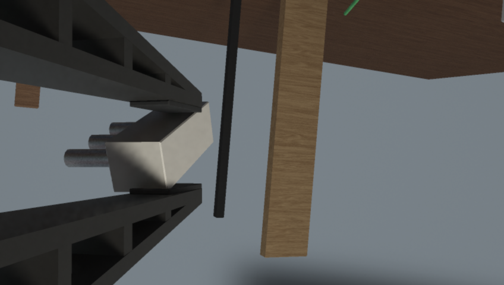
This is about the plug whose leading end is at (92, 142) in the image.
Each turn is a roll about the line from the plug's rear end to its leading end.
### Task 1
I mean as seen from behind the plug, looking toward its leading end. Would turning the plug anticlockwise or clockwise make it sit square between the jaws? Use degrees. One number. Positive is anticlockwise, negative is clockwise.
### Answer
-20
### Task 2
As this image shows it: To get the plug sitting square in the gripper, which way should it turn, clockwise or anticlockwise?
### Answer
Clockwise
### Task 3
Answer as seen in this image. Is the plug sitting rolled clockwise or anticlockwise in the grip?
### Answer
Anticlockwise
